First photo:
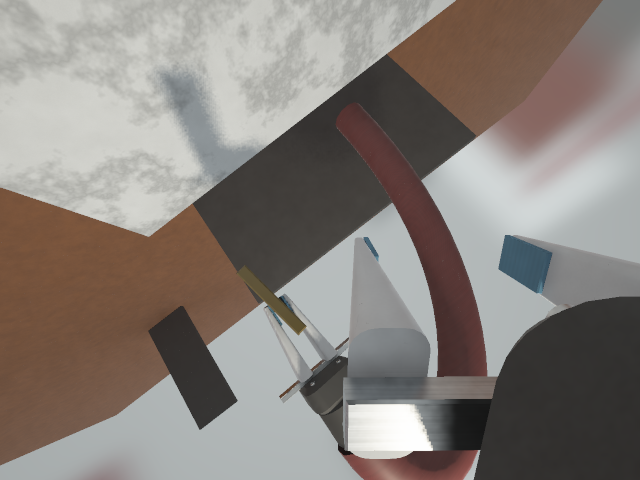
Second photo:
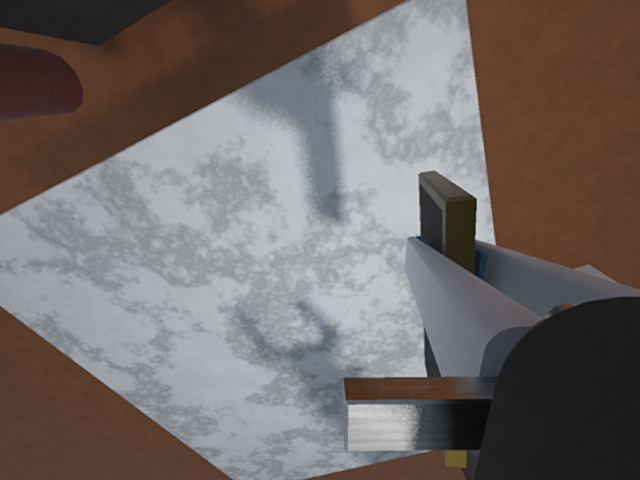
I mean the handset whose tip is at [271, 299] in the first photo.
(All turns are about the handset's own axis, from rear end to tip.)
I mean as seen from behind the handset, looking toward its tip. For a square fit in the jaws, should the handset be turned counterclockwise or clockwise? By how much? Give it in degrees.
counterclockwise, 11°
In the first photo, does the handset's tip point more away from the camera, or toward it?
toward
